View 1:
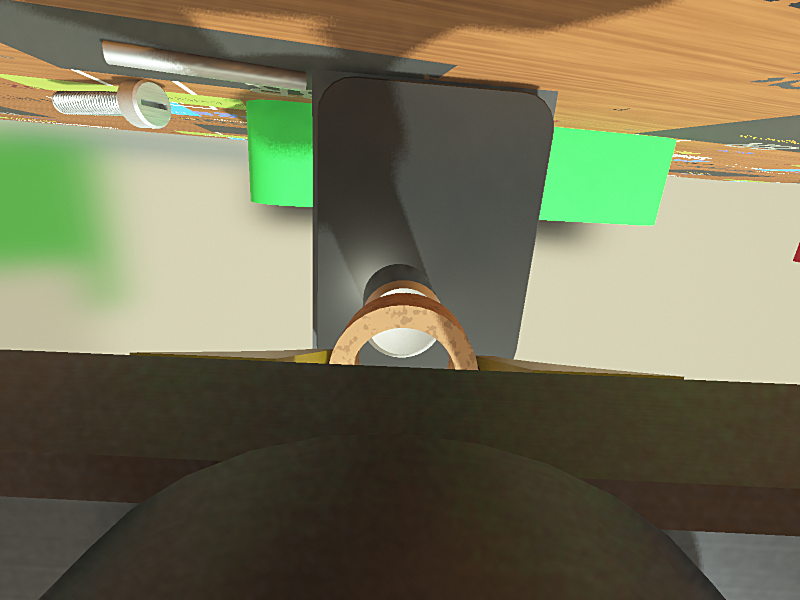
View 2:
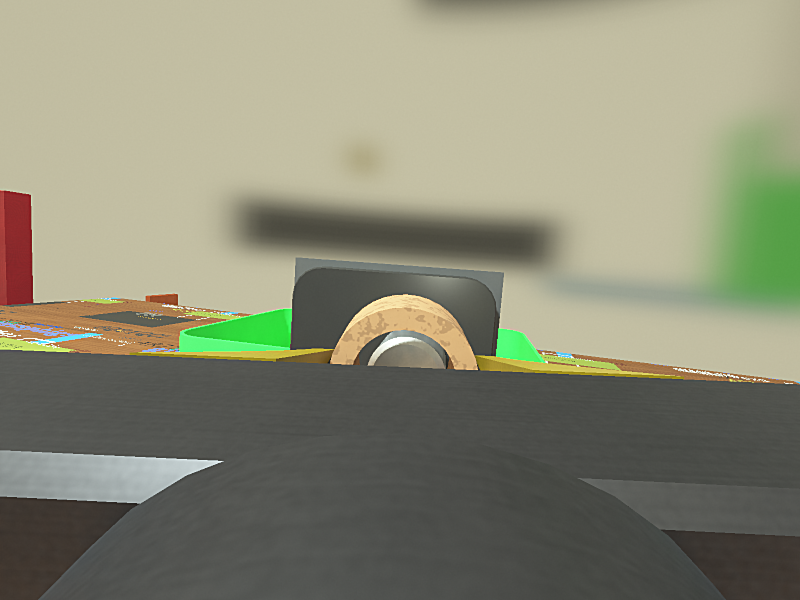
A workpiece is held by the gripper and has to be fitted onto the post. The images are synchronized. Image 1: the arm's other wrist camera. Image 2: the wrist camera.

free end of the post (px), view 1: (403, 322)
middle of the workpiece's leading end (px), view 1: (404, 355)
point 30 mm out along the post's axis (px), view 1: (412, 368)
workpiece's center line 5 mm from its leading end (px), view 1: (403, 361)
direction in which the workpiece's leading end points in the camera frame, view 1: [0.02, -0.20, 0.98]
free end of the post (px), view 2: (405, 378)
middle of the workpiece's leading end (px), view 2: (403, 357)
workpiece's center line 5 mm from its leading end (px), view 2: (403, 363)
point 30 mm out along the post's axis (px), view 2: (393, 413)
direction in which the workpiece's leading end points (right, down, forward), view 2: [0.02, -0.20, 0.98]
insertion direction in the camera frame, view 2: [0.11, -0.09, 0.99]
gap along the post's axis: 6.3 mm
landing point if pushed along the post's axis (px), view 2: (405, 352)
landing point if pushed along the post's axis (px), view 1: (402, 346)

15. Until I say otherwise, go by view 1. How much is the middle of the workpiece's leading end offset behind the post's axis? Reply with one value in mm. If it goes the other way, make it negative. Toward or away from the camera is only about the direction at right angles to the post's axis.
+8.1

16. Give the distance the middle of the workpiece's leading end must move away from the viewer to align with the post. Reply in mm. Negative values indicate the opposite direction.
-8.1

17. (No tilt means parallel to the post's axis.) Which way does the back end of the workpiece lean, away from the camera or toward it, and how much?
Toward the camera, 7.0 degrees.

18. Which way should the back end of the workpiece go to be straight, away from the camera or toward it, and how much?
Away from the camera, 7.0 degrees.

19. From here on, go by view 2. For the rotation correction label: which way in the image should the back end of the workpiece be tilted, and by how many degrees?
Left, 6.8°
